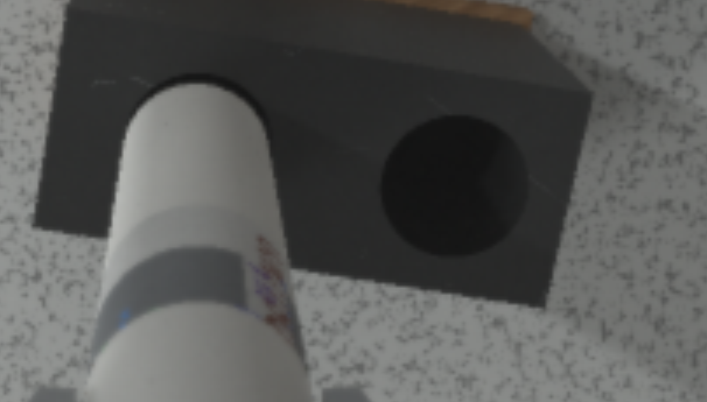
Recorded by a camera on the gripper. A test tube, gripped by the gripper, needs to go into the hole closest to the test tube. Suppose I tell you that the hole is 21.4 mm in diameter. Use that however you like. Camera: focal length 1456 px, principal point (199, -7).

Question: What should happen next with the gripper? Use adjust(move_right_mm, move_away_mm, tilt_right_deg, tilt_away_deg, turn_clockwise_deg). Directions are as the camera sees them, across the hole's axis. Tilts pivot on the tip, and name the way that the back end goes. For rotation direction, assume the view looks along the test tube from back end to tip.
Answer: adjust(0.4, -0.1, 0, 0, 0)
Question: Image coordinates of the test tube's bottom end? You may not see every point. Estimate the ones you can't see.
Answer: (195, 152)
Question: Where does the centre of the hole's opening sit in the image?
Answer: (198, 145)
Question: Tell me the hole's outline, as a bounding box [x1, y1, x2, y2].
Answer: [123, 73, 273, 217]
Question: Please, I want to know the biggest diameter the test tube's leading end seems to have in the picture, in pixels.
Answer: 130 px
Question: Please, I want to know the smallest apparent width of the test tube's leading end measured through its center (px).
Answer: 124 px
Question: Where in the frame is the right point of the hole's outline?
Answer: (273, 144)
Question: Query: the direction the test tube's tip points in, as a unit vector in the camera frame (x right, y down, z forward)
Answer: [-0.01, -0.19, 0.98]
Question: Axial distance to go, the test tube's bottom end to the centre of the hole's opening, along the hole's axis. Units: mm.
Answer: 2.7 mm
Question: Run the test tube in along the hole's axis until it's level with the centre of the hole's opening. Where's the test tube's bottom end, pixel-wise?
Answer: (195, 146)
